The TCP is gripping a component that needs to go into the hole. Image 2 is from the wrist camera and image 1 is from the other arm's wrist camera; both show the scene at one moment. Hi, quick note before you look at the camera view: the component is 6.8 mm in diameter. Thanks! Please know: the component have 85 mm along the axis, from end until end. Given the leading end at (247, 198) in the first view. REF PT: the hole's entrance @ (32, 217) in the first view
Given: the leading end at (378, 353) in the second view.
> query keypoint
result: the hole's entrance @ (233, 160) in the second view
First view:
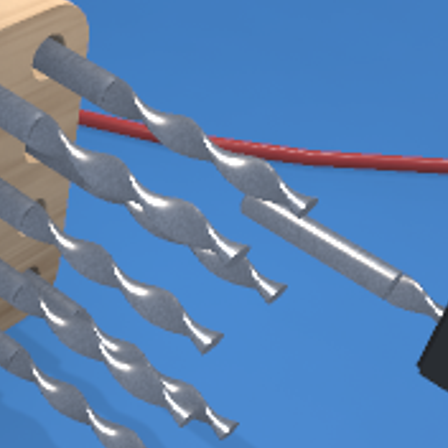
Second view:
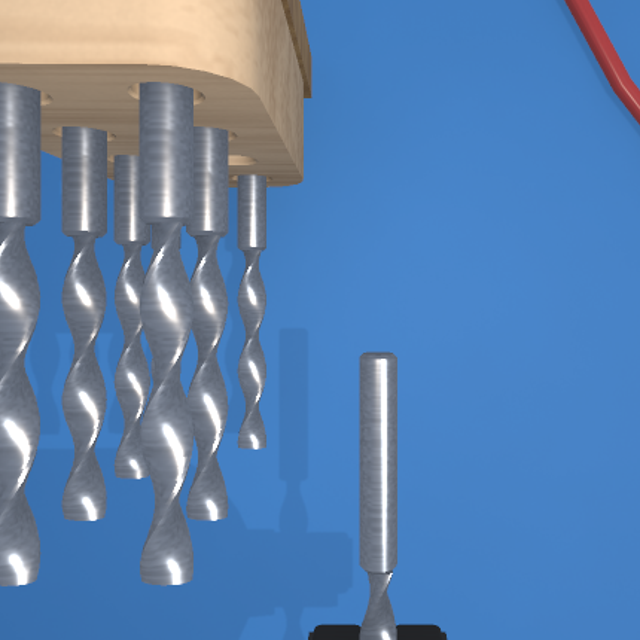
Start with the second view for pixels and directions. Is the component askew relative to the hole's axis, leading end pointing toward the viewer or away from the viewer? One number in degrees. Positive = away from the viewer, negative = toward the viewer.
0.0

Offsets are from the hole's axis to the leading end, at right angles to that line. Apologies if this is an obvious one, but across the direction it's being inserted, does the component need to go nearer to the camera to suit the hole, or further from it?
further

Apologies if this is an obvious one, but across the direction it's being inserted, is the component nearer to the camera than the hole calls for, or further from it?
nearer
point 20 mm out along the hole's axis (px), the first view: (95, 260)
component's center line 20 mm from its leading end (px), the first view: (322, 243)
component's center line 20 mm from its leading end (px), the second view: (378, 464)
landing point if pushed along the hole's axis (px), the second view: (378, 144)
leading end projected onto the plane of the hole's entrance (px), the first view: (122, 123)

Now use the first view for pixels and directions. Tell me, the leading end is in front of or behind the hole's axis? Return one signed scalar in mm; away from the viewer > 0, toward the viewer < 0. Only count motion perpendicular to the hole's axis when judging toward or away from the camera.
12.4

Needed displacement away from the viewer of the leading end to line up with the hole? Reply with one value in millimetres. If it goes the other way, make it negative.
-12.4
